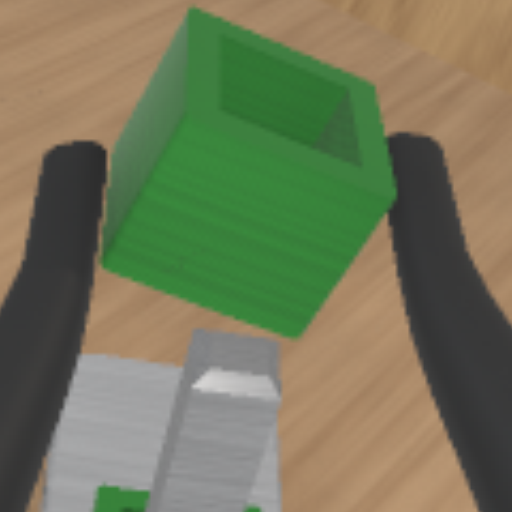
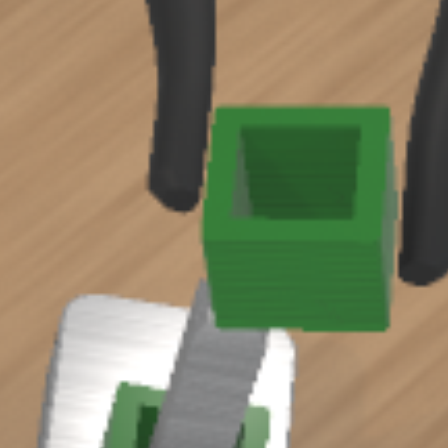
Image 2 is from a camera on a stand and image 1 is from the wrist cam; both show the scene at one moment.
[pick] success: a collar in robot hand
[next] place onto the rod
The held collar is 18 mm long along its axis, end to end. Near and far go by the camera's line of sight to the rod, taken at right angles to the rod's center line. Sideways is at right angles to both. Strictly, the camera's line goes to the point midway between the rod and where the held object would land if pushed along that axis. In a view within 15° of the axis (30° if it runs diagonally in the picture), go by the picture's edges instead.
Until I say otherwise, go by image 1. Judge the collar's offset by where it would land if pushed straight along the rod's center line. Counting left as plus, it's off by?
6.5 mm
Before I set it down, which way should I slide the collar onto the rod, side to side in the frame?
Right
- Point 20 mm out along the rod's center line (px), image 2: [265, 211]
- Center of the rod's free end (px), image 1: [239, 353]
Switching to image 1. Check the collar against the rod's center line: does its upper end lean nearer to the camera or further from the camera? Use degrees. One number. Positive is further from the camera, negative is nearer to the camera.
3
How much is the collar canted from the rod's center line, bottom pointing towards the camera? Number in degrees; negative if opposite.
3
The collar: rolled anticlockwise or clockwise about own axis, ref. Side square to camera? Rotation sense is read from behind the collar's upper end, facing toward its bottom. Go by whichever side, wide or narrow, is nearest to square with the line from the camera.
Anticlockwise
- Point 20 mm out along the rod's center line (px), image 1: [283, 200]
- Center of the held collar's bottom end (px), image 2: [306, 264]
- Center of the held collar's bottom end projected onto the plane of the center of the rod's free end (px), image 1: [177, 335]
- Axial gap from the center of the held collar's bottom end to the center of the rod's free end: 12.6 mm
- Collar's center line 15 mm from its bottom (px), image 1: [272, 125]
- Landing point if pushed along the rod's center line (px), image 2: [286, 323]
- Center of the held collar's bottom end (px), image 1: [201, 241]
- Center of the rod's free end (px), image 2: [235, 306]
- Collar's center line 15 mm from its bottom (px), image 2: [297, 188]
